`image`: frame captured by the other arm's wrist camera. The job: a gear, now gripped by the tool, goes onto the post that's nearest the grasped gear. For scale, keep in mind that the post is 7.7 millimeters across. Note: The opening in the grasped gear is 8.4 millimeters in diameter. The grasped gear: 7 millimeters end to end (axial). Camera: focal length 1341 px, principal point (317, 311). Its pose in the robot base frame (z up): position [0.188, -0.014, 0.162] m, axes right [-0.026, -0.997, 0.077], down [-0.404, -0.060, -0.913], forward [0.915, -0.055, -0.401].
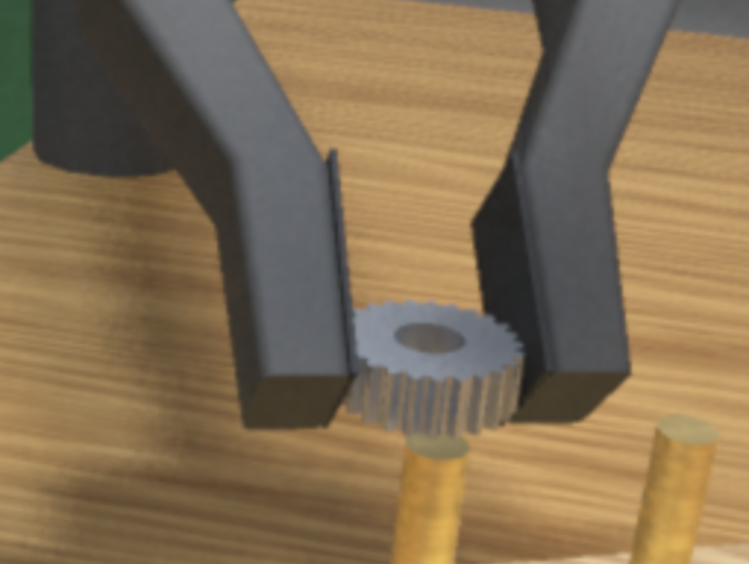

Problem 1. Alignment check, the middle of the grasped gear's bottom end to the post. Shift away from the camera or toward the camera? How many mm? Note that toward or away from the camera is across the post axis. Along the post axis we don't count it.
0.5 mm toward
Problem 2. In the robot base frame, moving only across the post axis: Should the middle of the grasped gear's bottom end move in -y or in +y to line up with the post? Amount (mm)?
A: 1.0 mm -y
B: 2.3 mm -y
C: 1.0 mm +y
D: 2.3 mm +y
B
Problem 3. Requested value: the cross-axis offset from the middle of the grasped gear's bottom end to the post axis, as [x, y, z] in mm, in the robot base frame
[-0.9, -2.3, 0.0]
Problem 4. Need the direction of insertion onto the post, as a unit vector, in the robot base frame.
[0.00, 0.00, -1.00]
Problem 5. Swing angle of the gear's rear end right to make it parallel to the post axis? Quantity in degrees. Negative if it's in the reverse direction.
0
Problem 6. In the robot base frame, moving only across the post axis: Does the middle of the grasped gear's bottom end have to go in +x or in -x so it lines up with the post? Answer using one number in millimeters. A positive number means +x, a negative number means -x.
-0.9
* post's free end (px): (437, 443)
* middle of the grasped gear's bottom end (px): (423, 393)
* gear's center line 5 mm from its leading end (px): (427, 355)
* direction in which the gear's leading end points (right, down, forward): [-0.07, 0.91, 0.40]
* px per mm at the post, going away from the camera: 4.0
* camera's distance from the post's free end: 16.2 cm
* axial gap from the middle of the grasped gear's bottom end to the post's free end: 6.2 mm
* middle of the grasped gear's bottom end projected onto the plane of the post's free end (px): (417, 439)
